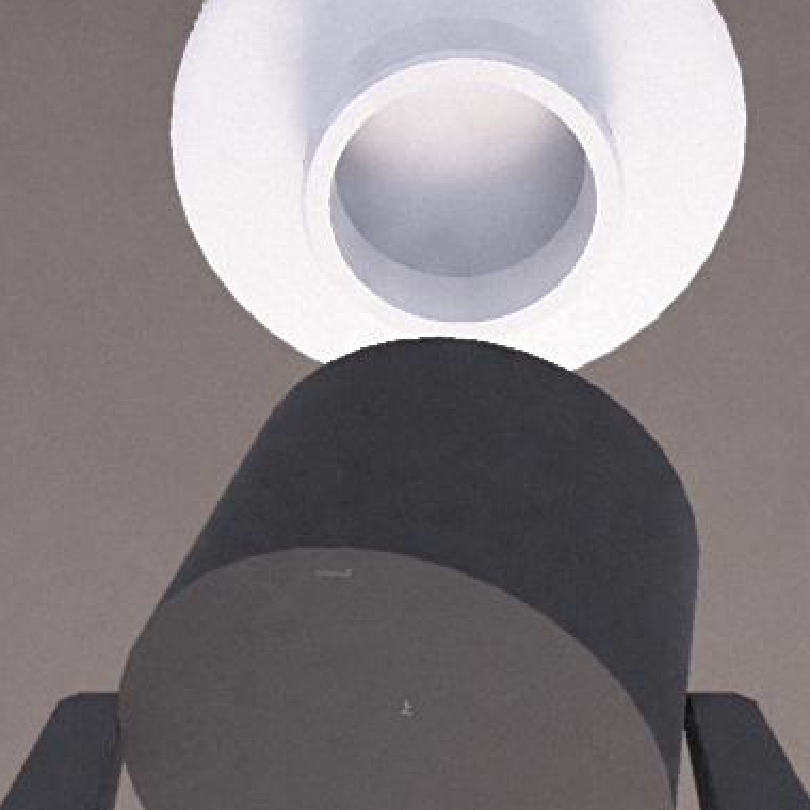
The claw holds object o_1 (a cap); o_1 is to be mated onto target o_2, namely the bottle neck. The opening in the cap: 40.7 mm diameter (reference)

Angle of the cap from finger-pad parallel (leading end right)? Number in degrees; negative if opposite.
+14
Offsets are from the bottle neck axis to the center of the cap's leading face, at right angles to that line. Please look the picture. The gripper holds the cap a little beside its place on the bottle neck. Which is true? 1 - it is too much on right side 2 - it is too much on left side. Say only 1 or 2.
2
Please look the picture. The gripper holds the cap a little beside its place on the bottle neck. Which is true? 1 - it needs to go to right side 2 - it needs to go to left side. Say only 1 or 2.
1
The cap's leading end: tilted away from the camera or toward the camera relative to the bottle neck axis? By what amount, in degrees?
Away, 1 degree
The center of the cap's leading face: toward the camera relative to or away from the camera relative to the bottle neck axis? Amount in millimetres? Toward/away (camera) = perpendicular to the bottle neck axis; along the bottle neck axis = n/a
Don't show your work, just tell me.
Away, 15.9 mm
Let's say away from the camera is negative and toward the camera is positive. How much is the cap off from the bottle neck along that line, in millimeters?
-15.9 mm
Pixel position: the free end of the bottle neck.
[462, 206]
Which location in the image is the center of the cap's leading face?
[465, 536]
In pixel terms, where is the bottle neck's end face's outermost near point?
[453, 58]
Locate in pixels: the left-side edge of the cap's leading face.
[248, 517]
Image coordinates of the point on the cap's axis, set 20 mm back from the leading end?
[418, 678]
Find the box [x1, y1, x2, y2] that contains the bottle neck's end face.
[306, 58, 619, 342]
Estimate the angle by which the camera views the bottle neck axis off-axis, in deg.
25 degrees
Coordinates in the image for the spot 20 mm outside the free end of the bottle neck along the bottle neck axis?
[469, 286]
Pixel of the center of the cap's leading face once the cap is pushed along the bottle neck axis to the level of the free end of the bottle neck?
[453, 324]
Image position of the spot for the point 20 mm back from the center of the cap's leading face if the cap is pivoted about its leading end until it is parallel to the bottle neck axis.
[473, 683]
